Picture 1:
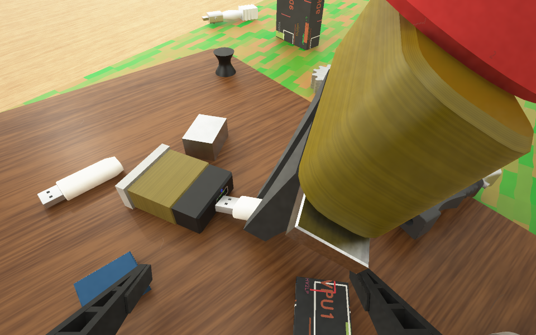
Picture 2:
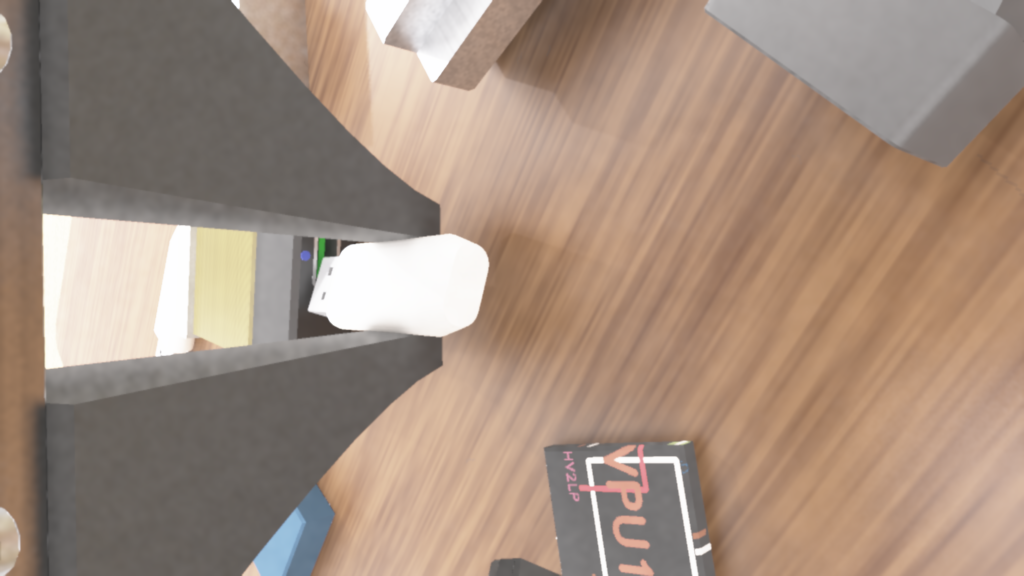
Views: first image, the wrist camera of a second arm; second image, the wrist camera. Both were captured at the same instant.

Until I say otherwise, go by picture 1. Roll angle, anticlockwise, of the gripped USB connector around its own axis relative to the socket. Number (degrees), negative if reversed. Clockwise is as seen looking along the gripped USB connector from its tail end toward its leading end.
-18
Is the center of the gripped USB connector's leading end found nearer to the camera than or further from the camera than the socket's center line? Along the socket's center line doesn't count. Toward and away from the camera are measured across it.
Nearer
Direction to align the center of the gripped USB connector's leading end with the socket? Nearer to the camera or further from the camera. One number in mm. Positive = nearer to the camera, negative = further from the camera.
-5
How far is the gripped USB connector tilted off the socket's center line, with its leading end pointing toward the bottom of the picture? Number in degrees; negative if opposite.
10
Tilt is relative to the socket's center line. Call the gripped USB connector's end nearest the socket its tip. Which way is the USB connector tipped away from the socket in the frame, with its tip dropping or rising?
dropping
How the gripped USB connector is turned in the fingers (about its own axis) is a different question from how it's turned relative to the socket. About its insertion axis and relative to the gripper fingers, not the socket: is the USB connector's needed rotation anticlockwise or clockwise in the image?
anticlockwise
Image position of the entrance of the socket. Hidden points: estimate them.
(222, 195)
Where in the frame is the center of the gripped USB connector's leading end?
(219, 203)
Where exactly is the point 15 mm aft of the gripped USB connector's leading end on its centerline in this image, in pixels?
(242, 207)
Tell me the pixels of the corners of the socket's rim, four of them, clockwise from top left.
(226, 186), (227, 191), (217, 205), (216, 200)
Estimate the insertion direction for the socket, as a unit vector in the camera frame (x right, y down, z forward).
[-0.91, -0.30, 0.29]
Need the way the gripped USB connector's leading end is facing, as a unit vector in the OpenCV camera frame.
[-0.96, -0.14, 0.26]
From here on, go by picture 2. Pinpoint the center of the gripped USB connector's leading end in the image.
(324, 287)
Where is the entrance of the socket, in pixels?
(326, 255)
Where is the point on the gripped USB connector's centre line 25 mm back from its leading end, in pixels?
(383, 286)
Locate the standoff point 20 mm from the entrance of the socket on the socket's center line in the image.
(380, 266)
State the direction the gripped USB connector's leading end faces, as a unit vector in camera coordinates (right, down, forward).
[-0.65, 0.01, 0.76]
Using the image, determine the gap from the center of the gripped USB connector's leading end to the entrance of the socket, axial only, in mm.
2 mm
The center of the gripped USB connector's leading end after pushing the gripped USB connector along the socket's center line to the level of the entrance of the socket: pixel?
(319, 285)
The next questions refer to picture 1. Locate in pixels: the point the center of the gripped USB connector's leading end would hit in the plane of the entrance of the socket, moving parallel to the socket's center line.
(216, 201)
